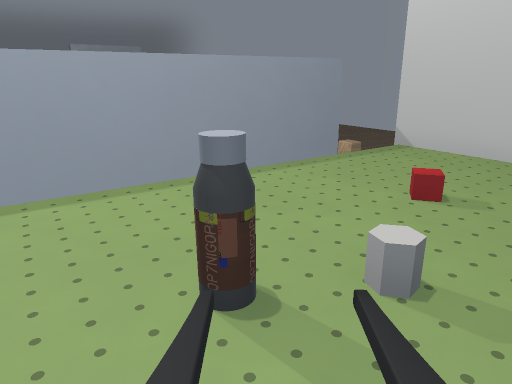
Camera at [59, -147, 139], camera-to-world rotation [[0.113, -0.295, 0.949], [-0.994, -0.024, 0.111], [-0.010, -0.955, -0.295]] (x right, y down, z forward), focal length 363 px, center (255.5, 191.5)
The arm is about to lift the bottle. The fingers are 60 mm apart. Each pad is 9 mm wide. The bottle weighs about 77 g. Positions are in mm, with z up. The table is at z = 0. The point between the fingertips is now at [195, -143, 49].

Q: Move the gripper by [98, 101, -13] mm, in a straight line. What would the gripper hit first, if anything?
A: The bottle
